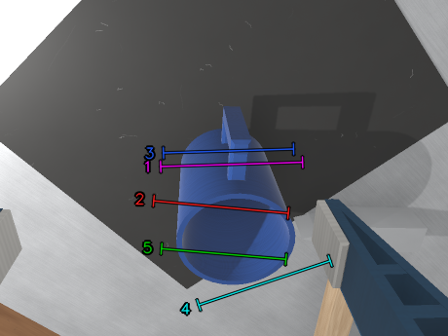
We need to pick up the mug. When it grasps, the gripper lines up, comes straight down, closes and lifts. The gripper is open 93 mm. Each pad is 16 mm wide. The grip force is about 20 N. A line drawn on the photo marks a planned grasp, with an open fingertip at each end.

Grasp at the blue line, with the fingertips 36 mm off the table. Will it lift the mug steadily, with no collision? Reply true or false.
true
